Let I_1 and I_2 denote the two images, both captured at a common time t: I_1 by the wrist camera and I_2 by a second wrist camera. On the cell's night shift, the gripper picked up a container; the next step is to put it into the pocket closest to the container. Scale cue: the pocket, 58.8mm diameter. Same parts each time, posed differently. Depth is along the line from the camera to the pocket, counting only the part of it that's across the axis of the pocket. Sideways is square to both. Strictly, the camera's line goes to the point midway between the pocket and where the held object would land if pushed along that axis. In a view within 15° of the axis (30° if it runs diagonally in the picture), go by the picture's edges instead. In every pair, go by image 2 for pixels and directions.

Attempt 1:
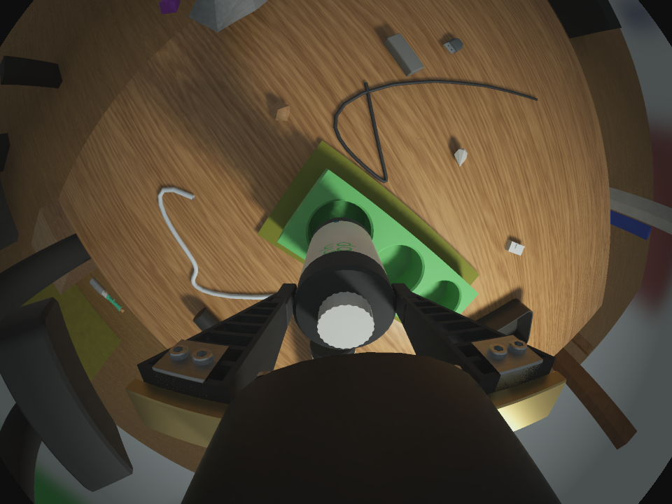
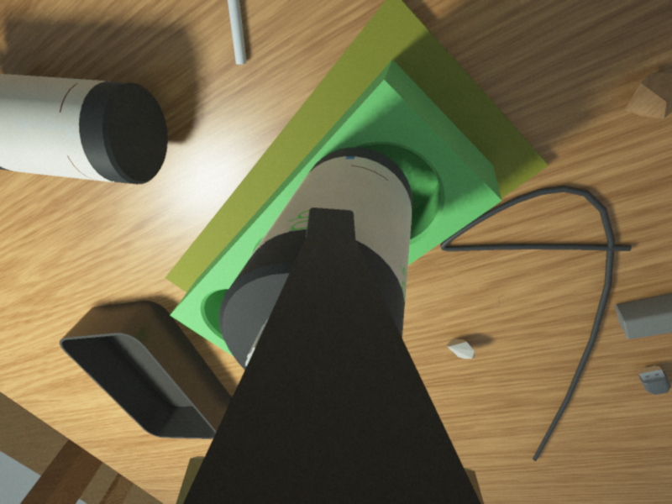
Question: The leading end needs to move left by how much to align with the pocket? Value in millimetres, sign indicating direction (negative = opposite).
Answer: -12.4
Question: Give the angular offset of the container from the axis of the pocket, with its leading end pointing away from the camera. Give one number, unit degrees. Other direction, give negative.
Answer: +5
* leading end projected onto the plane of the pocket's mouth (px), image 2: [357, 197]
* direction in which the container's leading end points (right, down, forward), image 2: [0.19, -0.53, 0.82]

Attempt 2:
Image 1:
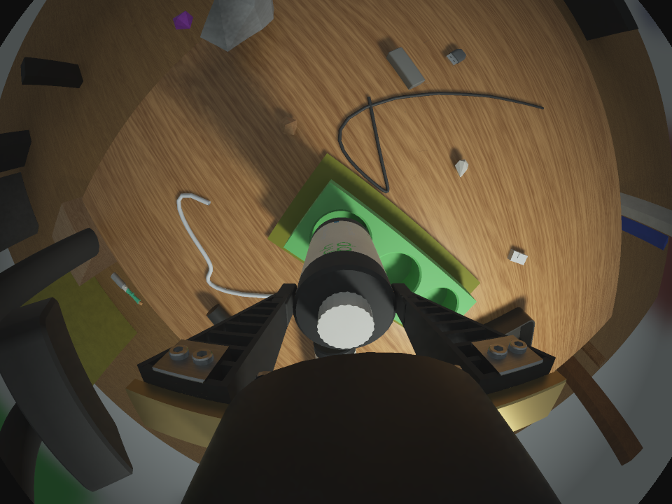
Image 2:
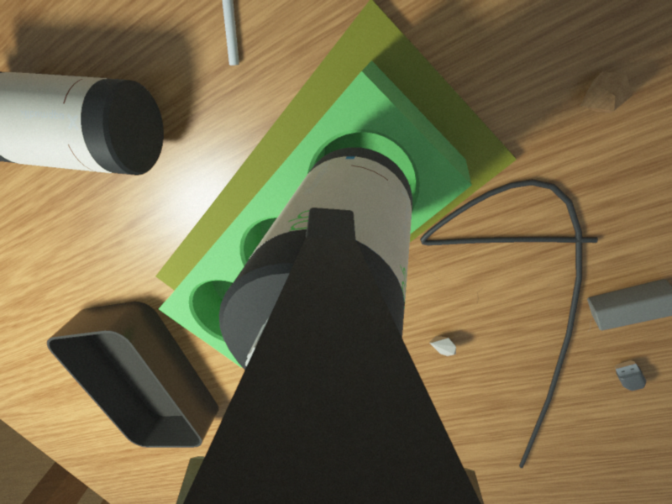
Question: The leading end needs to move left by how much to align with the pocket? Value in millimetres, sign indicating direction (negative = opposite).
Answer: 0.0
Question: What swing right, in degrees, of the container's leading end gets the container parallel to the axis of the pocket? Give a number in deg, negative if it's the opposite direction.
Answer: 0
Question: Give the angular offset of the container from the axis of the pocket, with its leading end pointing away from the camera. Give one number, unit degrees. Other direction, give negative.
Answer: 0
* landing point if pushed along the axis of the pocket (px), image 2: [361, 186]
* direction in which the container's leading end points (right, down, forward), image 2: [0.19, -0.53, 0.82]

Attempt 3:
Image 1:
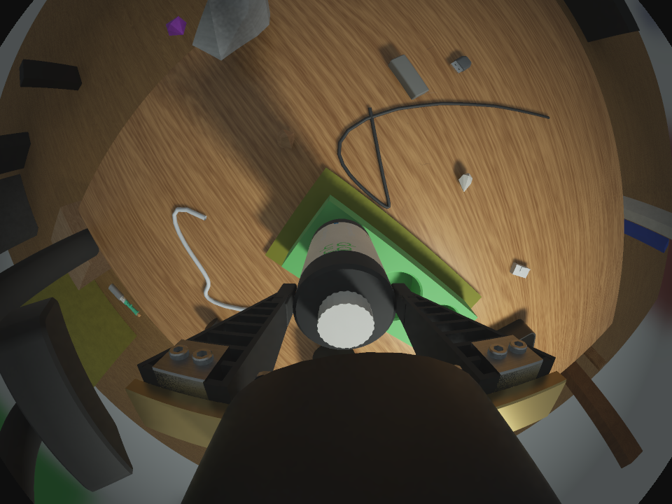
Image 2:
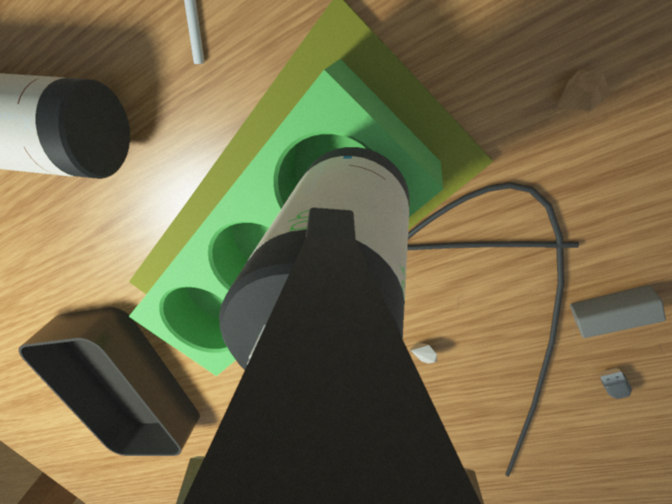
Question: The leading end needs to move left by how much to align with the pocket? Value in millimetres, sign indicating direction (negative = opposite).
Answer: +13.5
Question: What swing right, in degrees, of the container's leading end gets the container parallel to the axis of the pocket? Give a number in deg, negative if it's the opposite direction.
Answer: +1
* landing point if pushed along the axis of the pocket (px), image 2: [355, 195]
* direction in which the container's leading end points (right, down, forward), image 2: [0.17, -0.54, 0.83]

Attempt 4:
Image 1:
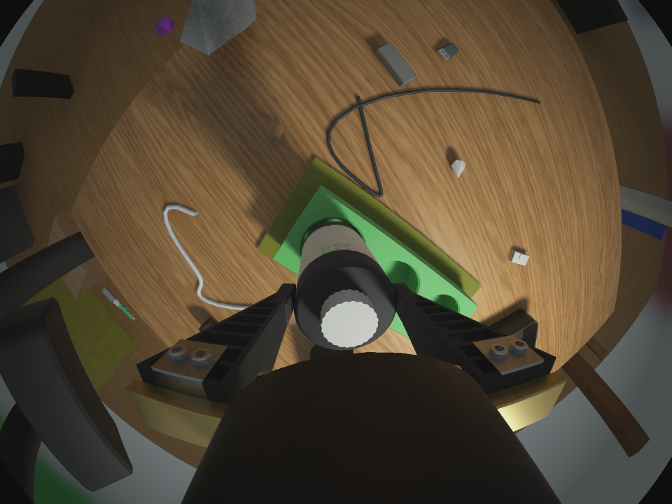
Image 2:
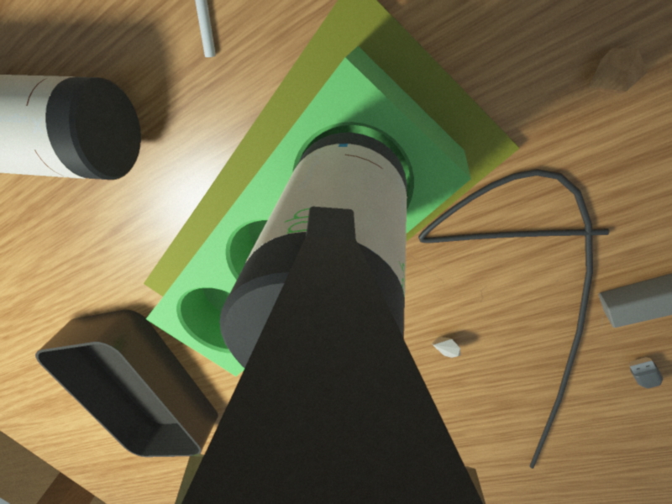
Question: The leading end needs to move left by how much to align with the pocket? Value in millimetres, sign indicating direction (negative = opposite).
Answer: -0.5
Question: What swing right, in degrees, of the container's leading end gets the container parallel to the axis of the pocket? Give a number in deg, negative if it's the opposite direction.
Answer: +3
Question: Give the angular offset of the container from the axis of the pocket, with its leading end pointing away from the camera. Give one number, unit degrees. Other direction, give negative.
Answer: -3
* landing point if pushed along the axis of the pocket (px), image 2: [350, 184]
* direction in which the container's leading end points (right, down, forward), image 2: [0.15, -0.61, 0.78]

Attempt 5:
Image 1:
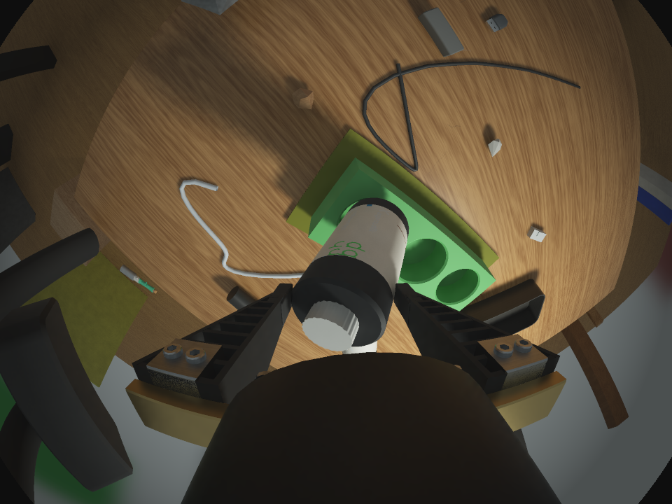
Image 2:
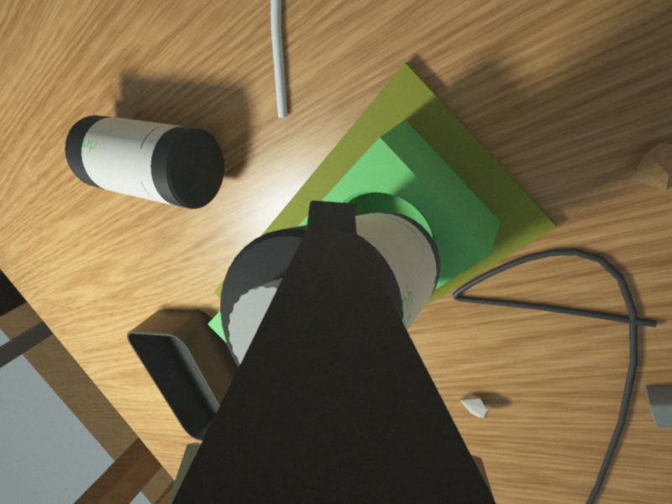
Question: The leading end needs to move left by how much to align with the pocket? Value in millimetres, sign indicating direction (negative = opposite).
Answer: +9.7
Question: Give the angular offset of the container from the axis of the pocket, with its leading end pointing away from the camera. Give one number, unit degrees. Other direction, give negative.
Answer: +19
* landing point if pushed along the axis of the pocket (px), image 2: [394, 253]
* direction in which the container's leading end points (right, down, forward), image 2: [0.38, -0.15, 0.91]

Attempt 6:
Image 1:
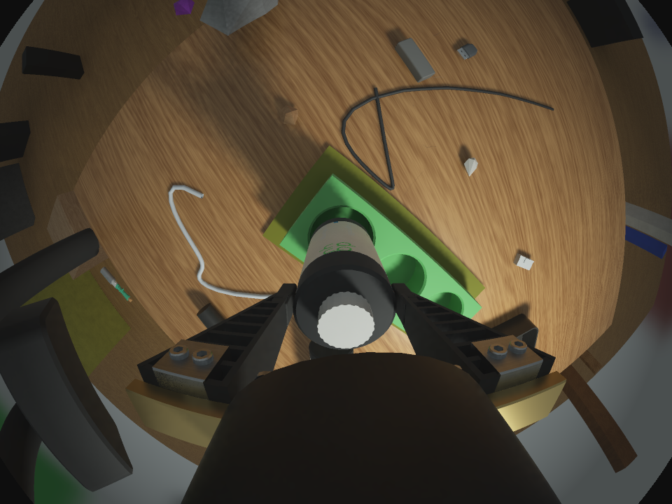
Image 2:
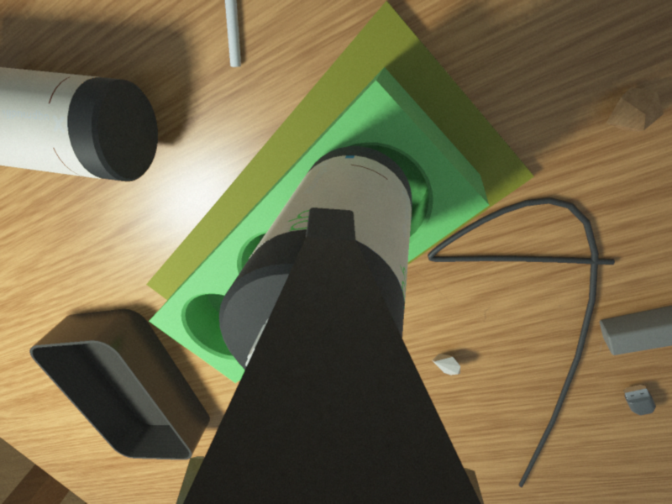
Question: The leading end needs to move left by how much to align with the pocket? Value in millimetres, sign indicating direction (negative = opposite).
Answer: -7.5
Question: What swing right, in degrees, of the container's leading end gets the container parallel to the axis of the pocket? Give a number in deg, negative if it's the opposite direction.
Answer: 0
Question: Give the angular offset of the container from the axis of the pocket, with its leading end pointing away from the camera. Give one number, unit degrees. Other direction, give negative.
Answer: 0
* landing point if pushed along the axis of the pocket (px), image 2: [356, 198]
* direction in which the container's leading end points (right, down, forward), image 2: [0.19, -0.54, 0.82]
